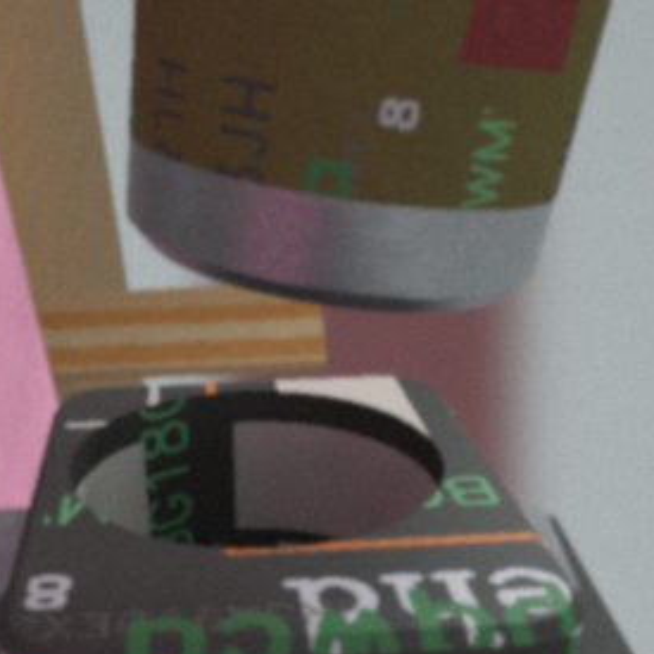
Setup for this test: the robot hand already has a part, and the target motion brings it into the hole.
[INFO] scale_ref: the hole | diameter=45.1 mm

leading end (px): [327, 250]
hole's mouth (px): [256, 456]
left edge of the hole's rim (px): [72, 455]
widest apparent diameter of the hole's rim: 374 px
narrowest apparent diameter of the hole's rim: 159 px
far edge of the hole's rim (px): [261, 390]
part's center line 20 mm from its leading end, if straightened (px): [334, 34]
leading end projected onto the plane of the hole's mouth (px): [321, 459]
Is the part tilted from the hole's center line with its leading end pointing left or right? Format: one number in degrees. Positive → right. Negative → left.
-7
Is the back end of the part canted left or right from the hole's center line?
right
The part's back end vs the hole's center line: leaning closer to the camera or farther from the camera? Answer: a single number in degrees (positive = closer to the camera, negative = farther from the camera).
2
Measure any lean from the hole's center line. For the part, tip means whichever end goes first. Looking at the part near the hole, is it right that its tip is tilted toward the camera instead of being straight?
No
